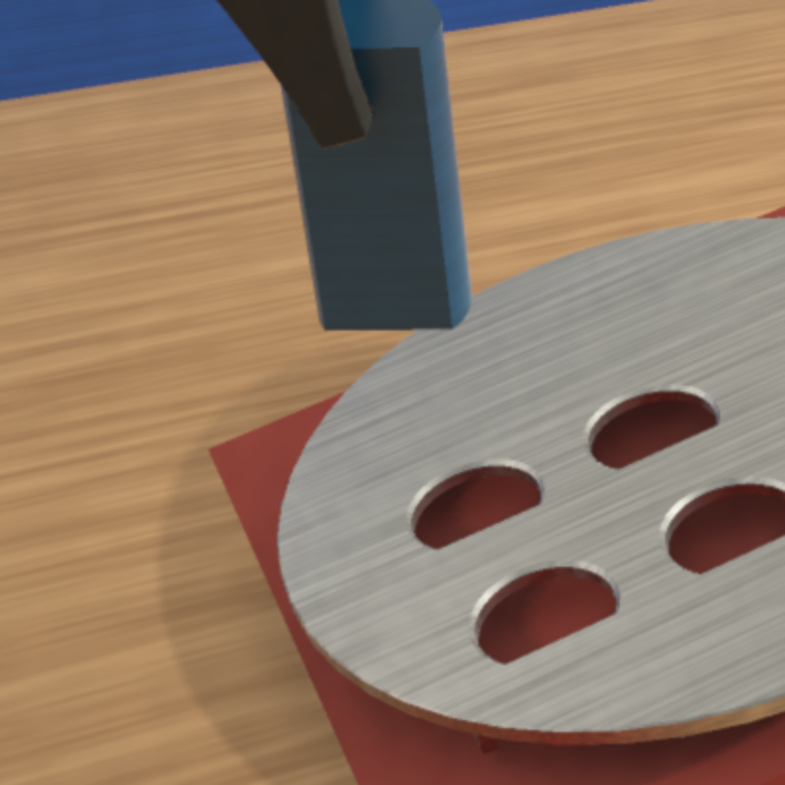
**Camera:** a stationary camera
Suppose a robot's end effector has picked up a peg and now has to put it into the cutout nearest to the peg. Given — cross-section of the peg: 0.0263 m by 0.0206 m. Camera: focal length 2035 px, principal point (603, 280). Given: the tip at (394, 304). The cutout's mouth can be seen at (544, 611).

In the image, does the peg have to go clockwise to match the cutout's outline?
No.
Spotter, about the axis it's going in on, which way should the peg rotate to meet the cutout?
Counterclockwise
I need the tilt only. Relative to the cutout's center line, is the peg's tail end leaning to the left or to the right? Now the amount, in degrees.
Right, 9°
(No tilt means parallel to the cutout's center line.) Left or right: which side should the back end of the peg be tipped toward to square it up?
Left
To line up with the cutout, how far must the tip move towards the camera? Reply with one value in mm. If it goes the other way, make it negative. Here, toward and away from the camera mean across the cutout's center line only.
-8.1
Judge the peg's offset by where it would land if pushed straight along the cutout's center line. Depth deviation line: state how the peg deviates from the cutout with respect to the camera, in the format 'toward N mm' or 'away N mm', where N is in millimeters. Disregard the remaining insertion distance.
toward 8.1 mm
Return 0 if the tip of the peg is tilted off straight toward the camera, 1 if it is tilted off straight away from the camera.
1
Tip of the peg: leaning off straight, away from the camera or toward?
Away
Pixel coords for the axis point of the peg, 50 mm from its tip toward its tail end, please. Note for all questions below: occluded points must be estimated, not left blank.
(359, 43)
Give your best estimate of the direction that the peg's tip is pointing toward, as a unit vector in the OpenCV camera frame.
[0.05, 0.82, 0.57]
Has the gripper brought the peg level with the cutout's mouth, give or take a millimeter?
No
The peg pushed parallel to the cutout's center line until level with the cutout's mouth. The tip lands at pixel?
(511, 651)
